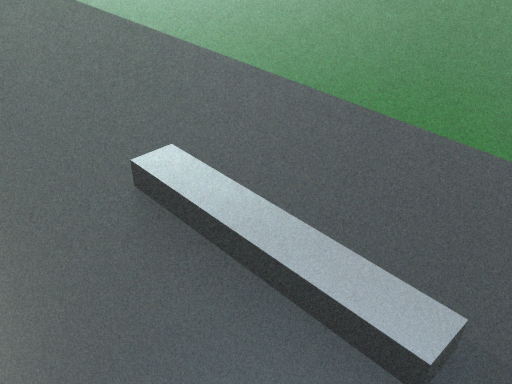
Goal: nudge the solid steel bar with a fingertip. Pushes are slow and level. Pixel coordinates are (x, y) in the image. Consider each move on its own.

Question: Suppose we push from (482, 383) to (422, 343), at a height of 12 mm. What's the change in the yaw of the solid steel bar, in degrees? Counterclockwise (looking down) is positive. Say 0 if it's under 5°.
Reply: 0

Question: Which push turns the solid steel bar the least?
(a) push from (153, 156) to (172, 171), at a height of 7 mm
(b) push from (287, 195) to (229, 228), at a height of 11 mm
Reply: (a)

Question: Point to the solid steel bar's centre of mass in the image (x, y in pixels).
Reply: (264, 238)
